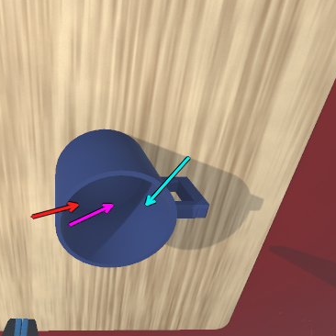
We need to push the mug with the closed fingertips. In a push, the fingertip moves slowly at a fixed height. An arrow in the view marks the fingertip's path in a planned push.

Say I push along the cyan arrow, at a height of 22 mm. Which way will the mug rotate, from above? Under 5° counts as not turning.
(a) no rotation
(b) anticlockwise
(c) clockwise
c
